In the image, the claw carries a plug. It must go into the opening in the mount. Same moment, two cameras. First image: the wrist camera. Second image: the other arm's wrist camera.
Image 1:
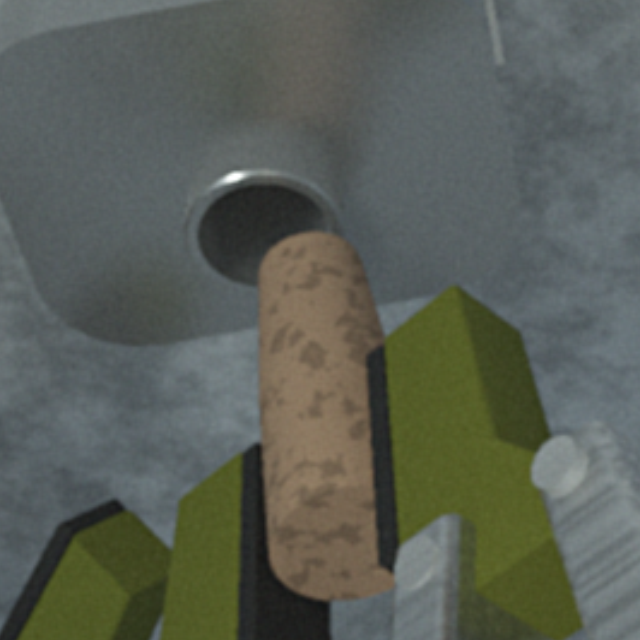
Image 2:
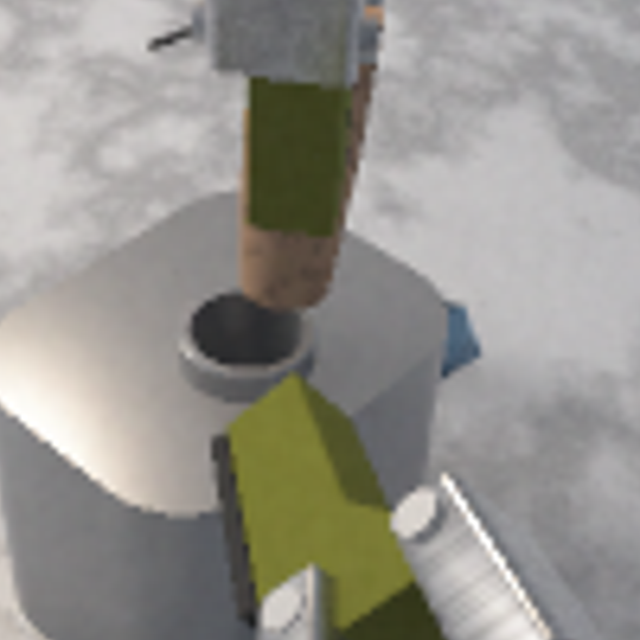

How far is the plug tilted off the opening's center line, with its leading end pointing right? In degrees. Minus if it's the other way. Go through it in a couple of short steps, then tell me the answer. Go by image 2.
Leading end at (284, 282)
10 mm back along its center line: (292, 220)
If it were straight, that would be at (286, 223)
The difference has a component of 5.7 px right
At about 7.92 px/mm, that's 5.7 / 7.92 = 0.7 mm
Its rear end leans asin(0.7 / 10) = 4° that way, so its leading end points left
So: -4
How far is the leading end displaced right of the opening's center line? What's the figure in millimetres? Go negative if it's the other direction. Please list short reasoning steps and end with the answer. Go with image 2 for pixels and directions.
Leading end at (284, 282), opening at (247, 328)
Gap along the axis ≈ 6.0 mm
Pushed straight in, it lands at (283, 316)
Its miss has a component of 35.8 px right
Scale that way ≈ 7.55 px/mm
Offset = 35.8 / 7.55 = 4.7 mm
So: 4.7
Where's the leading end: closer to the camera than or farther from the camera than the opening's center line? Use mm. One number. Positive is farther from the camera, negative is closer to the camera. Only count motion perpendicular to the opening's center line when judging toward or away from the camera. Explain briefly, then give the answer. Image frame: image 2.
Image 2: leading end at (284, 282), opening at (247, 328)
Image 1: leading end at (311, 273), opening at (264, 236)
Let g be the gap along the axis, d the offset away from image 2's camera, and s the offset to the right in image 2
s ≈ 4.7 mm
In image 2 it looks 6.1 mm out along the axis: 0.73 g + 0.68 d - 0.01 s = 6.1
In image 1 it looks 4.1 mm out along the axis: 0.62 g - 0.66 d + 0.42 s = 4.1
Solving: g = 6.1 mm, d = 2.5 mm
So: 2.5
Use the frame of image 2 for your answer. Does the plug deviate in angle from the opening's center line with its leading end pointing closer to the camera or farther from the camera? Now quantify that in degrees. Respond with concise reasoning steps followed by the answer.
Leading end at (284, 282)
10 mm back along its center line: (292, 220)
If it were straight, that would be at (286, 223)
The difference has a component of 3.0 px farther from the camera
At about 4.95 px/mm, that's 3.0 / 4.95 = 0.6 mm
Its rear end leans asin(0.6 / 10) = 3° that way, so its leading end points closer to the camera
So: 3° closer
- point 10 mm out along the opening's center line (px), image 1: (262, 293)
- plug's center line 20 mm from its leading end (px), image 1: (329, 396)
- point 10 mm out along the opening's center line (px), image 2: (248, 271)
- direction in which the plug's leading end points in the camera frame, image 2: [-0.07, 0.79, 0.61]
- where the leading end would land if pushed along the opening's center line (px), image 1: (310, 240)
